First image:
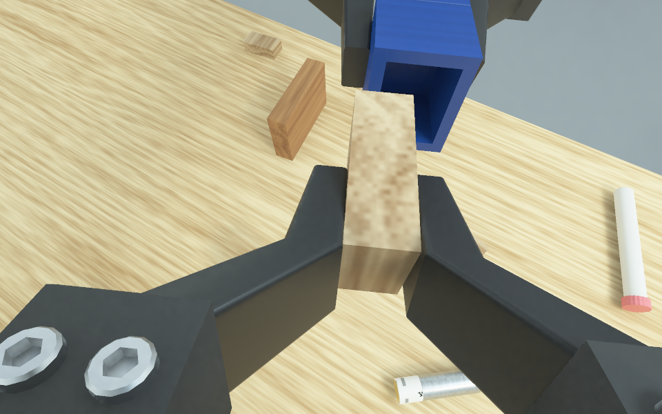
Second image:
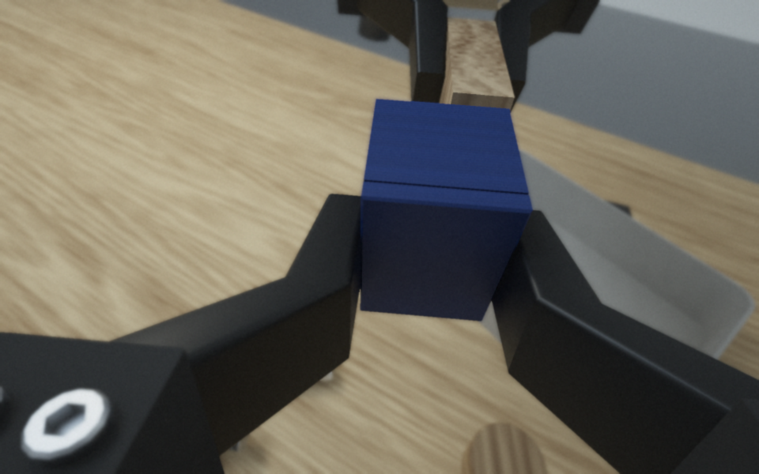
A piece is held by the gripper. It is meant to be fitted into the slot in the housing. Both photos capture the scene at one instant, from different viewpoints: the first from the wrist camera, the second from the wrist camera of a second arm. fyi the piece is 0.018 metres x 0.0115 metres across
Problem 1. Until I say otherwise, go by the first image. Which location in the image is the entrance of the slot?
(412, 107)
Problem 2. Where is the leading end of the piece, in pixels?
(377, 125)
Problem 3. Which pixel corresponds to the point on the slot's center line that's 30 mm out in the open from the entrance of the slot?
(416, 212)
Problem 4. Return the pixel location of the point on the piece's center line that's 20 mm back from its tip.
(375, 200)
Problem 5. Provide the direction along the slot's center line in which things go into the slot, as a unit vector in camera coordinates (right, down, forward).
[0.09, -0.83, 0.55]
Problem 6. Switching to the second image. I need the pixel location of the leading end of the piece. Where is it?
(473, 135)
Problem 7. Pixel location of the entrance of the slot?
(430, 170)
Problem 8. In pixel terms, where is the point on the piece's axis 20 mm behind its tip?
(467, 84)
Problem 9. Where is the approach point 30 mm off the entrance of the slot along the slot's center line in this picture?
(430, 89)
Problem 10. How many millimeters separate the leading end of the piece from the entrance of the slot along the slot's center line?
9.6 mm
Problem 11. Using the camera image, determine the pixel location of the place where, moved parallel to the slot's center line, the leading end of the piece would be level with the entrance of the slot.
(476, 165)
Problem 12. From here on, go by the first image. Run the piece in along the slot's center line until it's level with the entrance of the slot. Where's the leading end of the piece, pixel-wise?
(378, 96)
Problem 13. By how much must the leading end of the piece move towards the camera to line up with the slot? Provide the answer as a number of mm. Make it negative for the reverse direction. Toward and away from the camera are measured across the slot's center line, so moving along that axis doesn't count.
-3.8
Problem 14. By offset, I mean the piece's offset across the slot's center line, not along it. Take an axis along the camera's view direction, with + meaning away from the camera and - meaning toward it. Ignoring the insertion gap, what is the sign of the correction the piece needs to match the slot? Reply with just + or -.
+
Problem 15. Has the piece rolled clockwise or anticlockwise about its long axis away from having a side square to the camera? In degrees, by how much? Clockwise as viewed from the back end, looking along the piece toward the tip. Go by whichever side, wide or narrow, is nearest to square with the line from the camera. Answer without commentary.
7° clockwise
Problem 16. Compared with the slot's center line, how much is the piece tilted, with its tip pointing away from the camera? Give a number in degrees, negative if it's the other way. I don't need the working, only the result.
0
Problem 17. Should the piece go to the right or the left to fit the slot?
It should go to the right.
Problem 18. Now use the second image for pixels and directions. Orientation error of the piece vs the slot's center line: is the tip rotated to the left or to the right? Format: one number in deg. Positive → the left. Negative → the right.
0
